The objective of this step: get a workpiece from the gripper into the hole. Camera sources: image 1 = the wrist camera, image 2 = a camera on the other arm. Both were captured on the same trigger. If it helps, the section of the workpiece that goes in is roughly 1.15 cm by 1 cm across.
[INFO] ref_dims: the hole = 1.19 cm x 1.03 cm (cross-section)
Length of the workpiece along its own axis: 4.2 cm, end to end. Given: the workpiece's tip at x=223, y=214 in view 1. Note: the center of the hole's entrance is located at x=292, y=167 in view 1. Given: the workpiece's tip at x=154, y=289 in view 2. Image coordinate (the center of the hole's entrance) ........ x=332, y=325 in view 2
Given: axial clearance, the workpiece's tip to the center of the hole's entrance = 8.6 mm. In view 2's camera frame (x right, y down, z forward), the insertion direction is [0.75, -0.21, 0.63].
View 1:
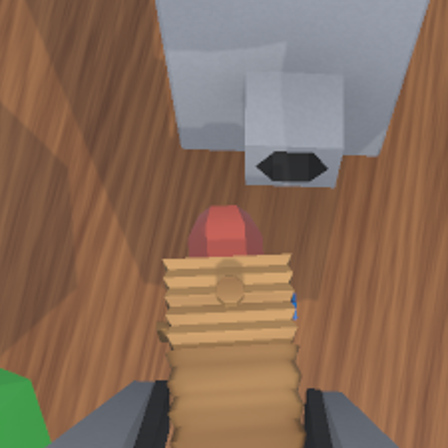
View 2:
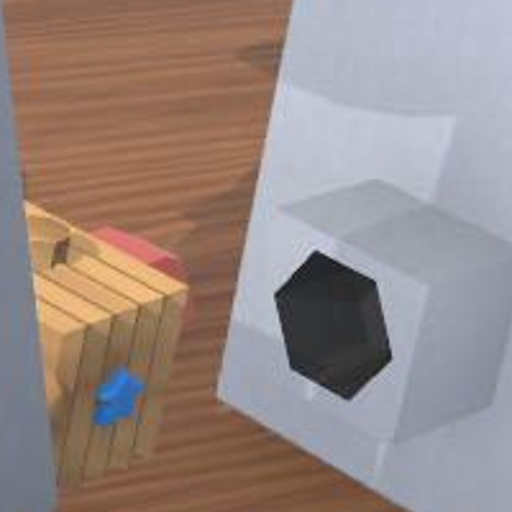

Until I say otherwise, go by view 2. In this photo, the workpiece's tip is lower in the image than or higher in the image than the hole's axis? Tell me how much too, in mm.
6.8 mm higher
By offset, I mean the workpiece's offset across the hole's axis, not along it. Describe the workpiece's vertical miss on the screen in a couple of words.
Too far up
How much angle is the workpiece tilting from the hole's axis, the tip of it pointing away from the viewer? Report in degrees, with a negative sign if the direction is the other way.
4
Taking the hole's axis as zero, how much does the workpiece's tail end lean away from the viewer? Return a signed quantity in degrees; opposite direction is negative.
-4
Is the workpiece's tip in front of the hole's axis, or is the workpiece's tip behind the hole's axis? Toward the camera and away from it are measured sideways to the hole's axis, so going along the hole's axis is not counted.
Behind
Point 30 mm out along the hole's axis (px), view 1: x=291, y=348
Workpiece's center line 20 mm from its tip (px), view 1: x=232, y=337
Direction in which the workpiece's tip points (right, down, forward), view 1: [-0.09, -0.98, 0.19]
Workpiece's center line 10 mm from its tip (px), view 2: x=69, y=321
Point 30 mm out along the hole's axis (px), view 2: x=50, y=421
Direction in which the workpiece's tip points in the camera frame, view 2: [0.69, -0.24, 0.68]
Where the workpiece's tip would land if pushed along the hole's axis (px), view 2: x=229, y=266
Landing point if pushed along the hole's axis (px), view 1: x=225, y=164
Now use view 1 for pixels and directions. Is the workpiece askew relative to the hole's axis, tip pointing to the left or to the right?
Left
